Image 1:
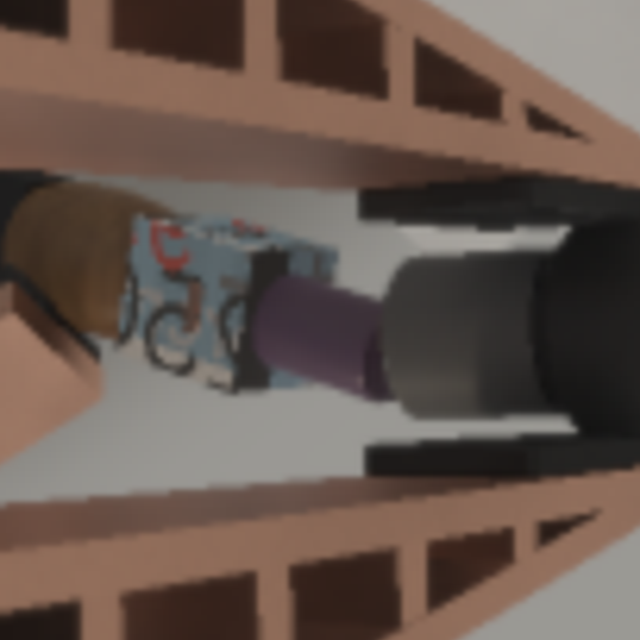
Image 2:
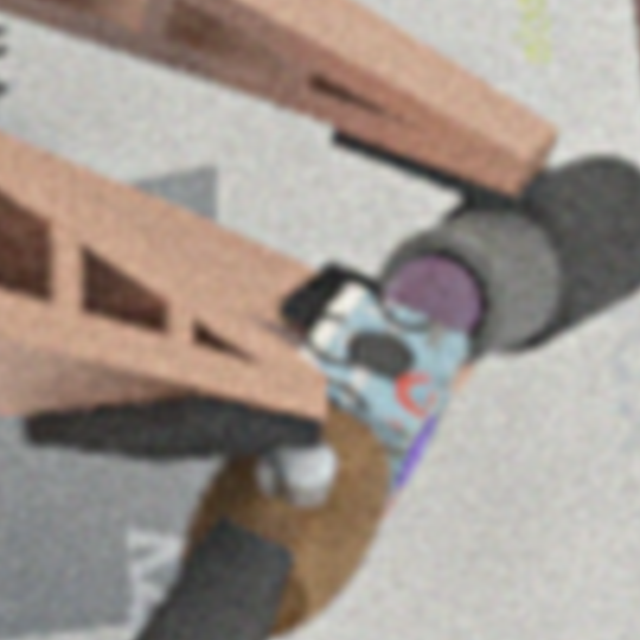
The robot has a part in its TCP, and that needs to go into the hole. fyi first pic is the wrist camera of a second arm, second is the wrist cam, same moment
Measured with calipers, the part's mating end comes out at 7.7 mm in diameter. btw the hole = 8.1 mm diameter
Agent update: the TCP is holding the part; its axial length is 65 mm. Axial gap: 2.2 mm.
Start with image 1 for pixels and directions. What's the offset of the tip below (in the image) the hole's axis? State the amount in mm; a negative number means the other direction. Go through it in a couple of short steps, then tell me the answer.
Tip at [393, 356], hole at [415, 338]
Gap along the axis ≈ 2.2 mm
Pushed straight in, it lands at [419, 355]
Its miss has a component of 16.5 px down in the image
Scale that way ≈ 13.25 px/mm
Offset = 16.5 / 13.25 = 1.2 mm
=> 1.2
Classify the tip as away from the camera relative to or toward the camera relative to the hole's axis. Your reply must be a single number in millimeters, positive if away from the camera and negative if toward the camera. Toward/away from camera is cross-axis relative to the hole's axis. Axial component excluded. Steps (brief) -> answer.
Image 1: tip at [393, 356], hole at [415, 338]
Image 2: tip at [438, 295], hole at [440, 300]
Let g be the gap along the axis, d the offset away from image 1's camera, and s the offset downward in image 1
s ≈ 1.2 mm
In image 1 it looks 1.8 mm out along the axis: 0.89 g - 0.45 d = 1.8
In image 2 it looks -0.5 mm across the axis (down is positive): 0.75 d - 0.66 s = -0.5
Solving: g = 2.2 mm, d = 0.4 mm
=> 0.4
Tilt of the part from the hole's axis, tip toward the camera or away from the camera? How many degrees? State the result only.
10° toward
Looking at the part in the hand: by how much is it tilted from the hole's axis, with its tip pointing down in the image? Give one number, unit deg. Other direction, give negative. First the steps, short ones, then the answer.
Tip at [393, 356]
30 mm back along its center line: [123, 266]
If it were straight, that would be at [75, 370]
The difference has a component of 102.7 px up in the image
At about 11.86 px/mm, that's 102.7 / 11.86 = 8.7 mm
Its rear end leans asin(8.7 / 30) = 17° that way, so its tip points down in the image
=> 17
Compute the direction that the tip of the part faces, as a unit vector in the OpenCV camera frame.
[0.81, 0.26, -0.54]
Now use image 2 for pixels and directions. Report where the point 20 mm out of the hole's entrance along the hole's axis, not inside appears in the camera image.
[332, 349]
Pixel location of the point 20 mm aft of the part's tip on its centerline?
[350, 426]
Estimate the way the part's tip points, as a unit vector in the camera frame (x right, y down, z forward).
[0.41, -0.65, 0.64]
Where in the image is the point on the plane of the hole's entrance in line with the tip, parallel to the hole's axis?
[449, 290]
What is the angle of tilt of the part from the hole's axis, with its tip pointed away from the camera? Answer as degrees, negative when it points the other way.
-6
